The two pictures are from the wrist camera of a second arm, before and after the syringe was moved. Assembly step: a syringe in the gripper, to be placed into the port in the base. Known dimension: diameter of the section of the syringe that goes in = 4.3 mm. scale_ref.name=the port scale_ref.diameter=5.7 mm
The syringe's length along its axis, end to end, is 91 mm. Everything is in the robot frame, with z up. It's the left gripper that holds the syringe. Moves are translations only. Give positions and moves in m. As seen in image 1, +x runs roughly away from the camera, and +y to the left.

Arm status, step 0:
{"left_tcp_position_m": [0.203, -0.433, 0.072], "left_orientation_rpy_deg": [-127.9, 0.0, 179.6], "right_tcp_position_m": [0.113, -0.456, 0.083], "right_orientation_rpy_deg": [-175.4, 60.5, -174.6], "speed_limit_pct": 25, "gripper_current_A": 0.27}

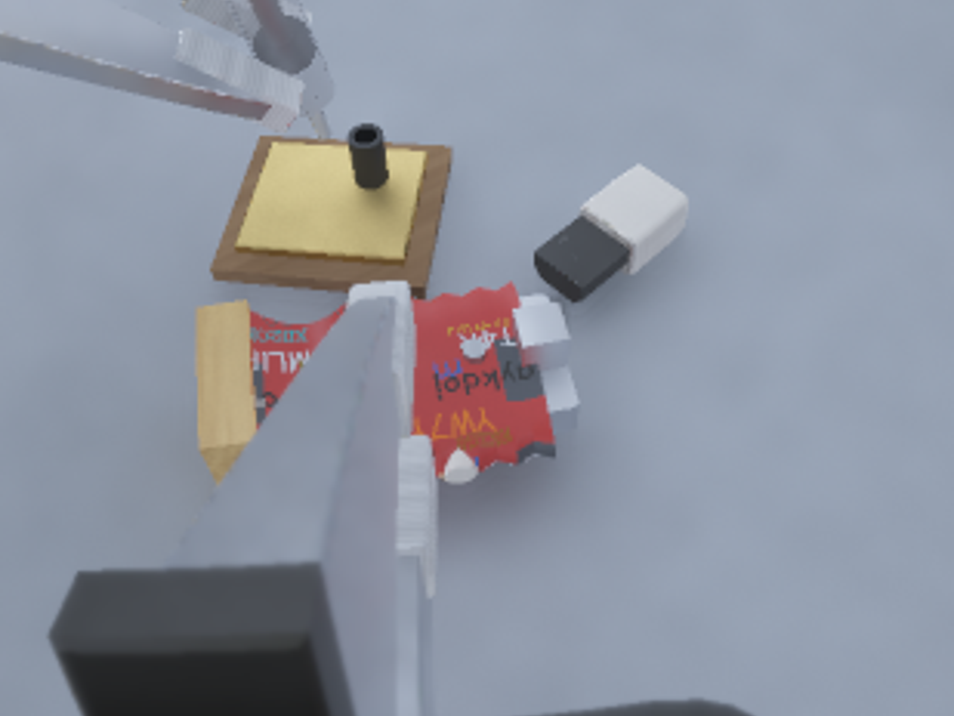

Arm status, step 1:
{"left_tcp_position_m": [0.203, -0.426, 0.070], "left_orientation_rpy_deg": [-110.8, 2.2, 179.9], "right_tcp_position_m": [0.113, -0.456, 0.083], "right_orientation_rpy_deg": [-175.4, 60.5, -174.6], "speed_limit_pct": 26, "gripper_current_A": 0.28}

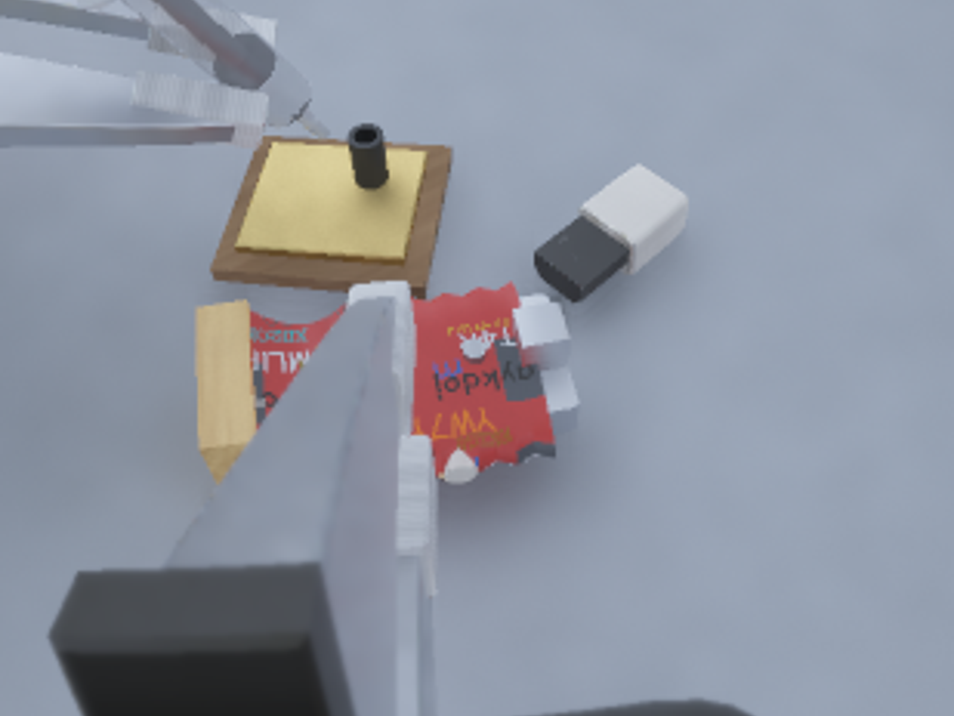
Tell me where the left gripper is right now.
[0.203, -0.426, 0.070]
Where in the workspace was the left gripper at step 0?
[0.203, -0.433, 0.072]
